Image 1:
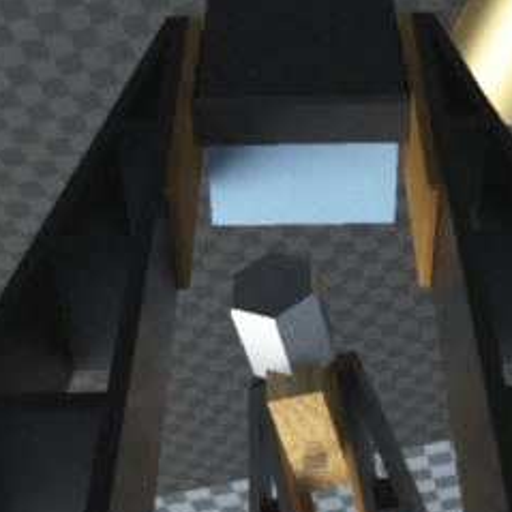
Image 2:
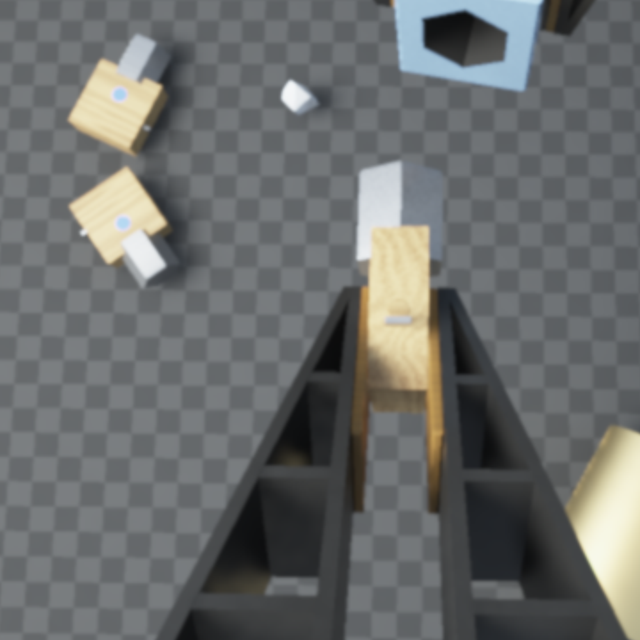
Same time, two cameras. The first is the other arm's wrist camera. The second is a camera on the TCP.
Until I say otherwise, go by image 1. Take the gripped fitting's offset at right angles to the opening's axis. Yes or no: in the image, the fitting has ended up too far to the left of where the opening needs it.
Yes
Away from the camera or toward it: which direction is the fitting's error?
Away from the camera.
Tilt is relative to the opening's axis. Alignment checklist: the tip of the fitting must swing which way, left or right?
right
